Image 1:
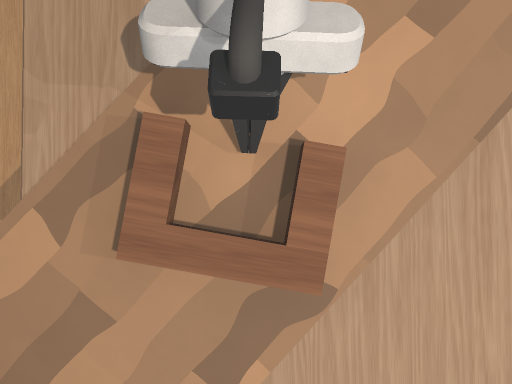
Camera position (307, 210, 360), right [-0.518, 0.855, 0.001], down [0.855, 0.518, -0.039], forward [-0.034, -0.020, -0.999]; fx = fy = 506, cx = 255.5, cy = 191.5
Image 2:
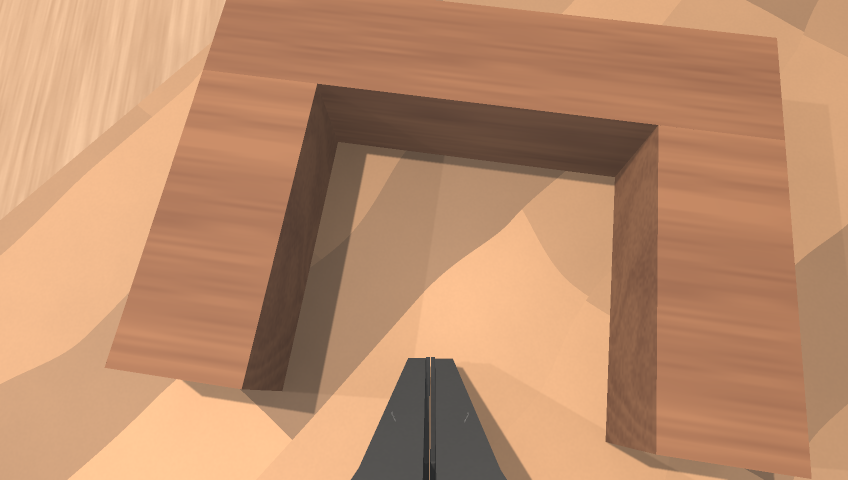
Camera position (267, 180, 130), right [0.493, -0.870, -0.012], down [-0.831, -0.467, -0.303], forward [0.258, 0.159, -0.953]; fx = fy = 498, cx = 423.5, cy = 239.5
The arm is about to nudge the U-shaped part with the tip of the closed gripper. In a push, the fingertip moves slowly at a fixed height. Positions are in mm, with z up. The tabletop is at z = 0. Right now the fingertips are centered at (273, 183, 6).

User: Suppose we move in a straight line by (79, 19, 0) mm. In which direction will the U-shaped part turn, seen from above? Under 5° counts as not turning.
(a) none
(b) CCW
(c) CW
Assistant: a

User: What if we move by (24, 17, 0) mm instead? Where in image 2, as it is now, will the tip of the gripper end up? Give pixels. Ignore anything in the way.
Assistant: (418, 252)
